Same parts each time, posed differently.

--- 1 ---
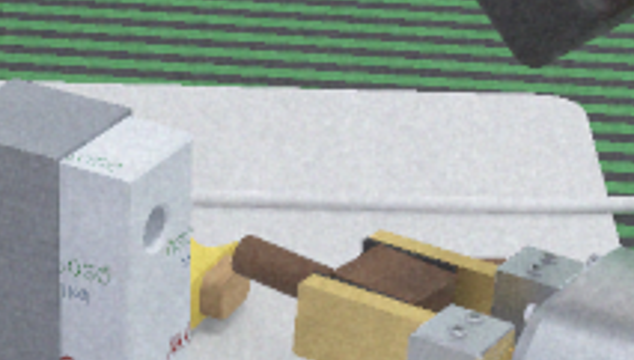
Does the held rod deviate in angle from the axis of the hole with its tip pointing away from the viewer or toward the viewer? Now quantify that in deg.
Away, 4 degrees

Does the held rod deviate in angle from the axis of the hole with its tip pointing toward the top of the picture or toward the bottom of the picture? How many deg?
Up, 6 degrees

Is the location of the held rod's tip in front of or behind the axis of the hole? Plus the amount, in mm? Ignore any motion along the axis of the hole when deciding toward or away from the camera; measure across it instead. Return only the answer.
In front, 1.8 mm

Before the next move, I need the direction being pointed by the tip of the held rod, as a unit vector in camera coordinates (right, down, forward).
[-0.85, -0.28, 0.45]

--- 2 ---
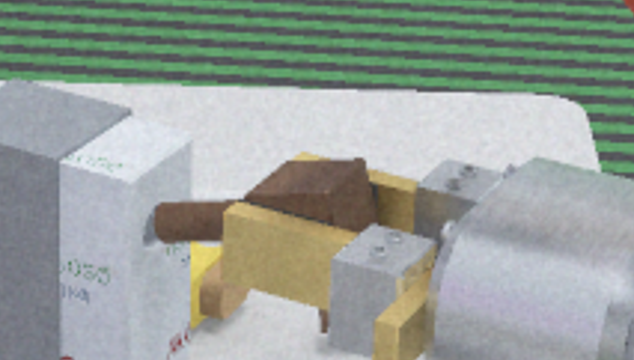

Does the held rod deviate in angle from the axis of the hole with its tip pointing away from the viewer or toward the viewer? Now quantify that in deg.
Away, 7 degrees

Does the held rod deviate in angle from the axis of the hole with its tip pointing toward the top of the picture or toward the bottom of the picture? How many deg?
Down, 14 degrees

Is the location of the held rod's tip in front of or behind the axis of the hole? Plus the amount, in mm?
In front, 3.3 mm

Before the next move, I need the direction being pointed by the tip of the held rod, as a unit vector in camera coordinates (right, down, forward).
[-0.90, 0.07, 0.43]

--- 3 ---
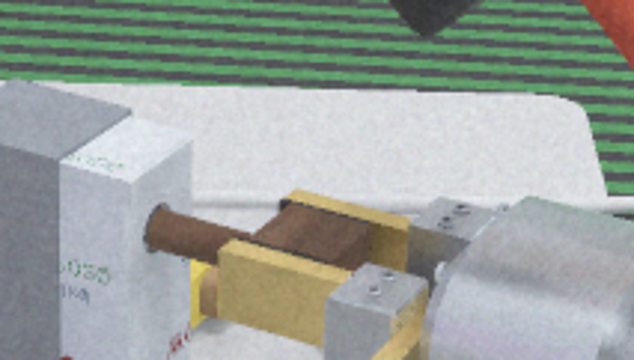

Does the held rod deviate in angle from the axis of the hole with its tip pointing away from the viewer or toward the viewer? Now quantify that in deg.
0 degrees

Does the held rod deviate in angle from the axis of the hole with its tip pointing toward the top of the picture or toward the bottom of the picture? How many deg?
0 degrees

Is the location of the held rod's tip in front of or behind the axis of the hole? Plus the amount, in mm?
Behind, 0.1 mm

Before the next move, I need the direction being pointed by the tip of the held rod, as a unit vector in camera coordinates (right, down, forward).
[-0.91, -0.20, 0.37]

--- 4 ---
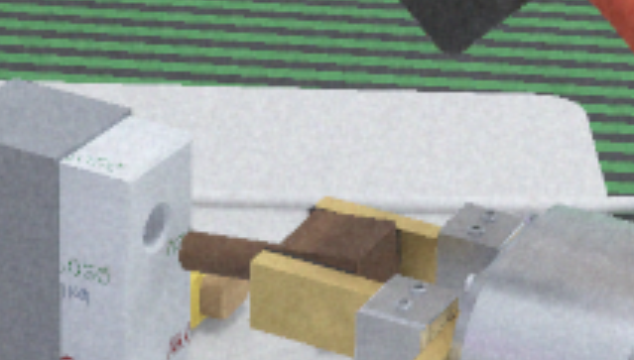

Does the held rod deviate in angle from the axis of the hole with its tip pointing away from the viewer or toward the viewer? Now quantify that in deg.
Away, 2 degrees

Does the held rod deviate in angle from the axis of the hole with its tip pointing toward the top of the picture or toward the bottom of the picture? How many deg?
Down, 6 degrees

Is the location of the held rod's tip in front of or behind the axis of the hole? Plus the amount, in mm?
Behind, 10.5 mm

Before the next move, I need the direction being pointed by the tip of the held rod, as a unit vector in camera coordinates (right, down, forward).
[-0.92, -0.09, 0.39]

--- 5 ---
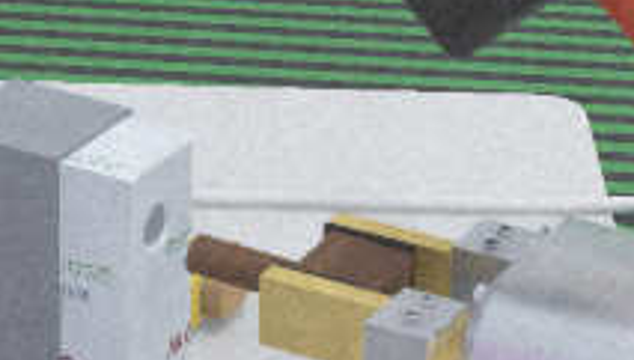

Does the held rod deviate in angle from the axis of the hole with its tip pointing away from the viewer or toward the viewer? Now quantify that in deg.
Toward, 4 degrees

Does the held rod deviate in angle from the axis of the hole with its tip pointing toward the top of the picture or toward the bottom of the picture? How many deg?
Up, 1 degree

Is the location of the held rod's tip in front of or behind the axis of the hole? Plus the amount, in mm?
Behind, 2.0 mm

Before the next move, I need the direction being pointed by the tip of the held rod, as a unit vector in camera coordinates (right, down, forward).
[-0.92, -0.23, 0.31]

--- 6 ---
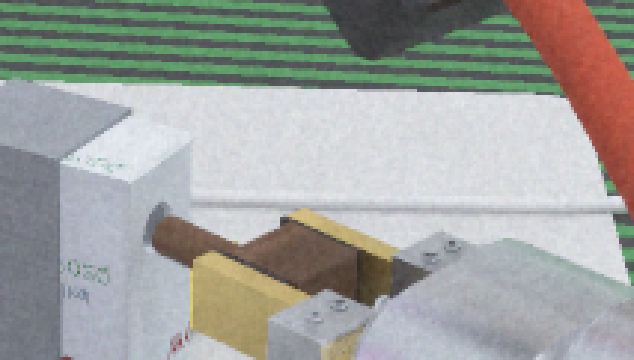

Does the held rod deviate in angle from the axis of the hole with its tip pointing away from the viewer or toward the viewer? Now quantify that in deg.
Away, 13 degrees

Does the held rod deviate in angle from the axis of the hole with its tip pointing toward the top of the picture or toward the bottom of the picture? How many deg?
Up, 7 degrees

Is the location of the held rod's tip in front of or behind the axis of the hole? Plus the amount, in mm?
In front, 2.3 mm

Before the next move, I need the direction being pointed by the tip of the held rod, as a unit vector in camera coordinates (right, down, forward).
[-0.78, -0.26, 0.58]

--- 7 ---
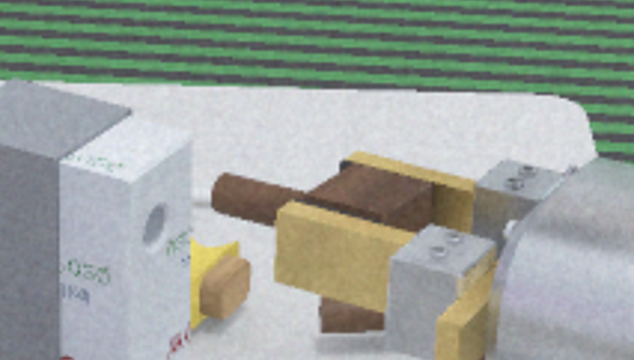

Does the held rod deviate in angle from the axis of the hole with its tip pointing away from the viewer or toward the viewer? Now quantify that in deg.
Away, 7 degrees

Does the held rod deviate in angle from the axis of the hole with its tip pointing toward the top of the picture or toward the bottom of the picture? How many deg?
Down, 1 degree

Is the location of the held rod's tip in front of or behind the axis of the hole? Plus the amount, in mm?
In front, 7.9 mm

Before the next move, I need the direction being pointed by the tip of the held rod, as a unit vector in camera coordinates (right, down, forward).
[-0.86, -0.16, 0.48]

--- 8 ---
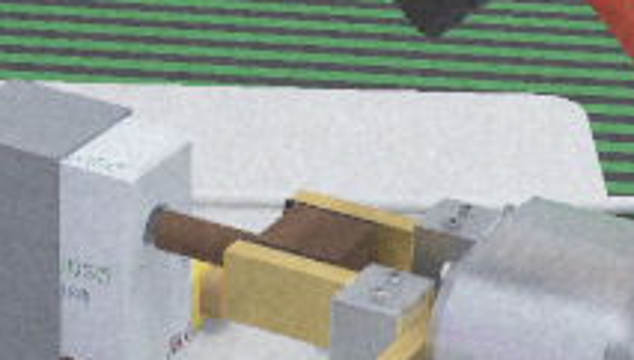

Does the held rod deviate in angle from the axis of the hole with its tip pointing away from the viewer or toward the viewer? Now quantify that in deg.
0 degrees

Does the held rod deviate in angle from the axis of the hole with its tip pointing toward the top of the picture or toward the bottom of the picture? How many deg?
0 degrees

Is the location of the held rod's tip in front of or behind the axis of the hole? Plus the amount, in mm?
0.0 mm

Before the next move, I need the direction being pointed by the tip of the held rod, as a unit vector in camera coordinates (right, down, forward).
[-0.91, -0.20, 0.37]
